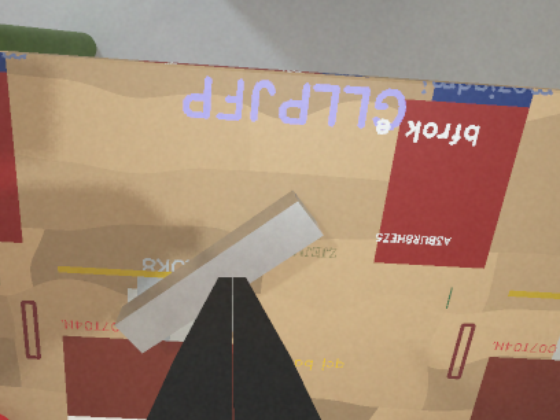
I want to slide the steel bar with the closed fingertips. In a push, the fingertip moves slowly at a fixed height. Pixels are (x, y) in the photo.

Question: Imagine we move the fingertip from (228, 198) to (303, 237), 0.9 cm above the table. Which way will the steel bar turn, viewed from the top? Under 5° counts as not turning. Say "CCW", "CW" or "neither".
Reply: CW
